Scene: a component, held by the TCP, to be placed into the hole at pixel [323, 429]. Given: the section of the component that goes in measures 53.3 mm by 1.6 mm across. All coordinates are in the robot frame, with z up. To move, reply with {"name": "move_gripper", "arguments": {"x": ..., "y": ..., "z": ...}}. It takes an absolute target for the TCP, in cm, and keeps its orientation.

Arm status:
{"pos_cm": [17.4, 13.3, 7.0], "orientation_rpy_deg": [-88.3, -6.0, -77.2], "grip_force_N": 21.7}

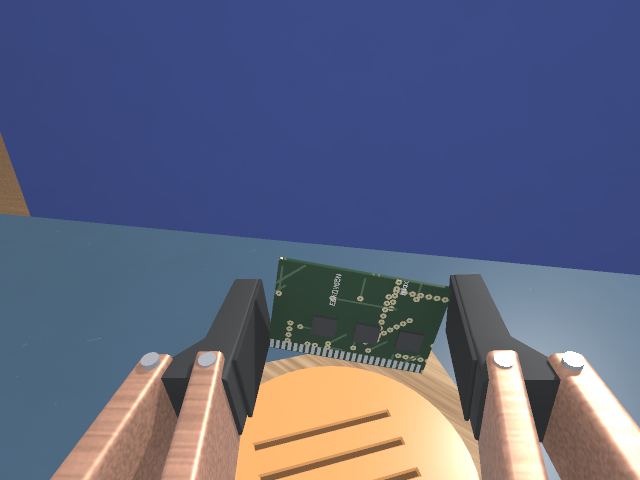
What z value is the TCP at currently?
7.0 cm
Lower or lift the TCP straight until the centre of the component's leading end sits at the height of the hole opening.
{"name": "move_gripper", "arguments": {"x": 17.4, "y": 13.3, "z": 3.1}}
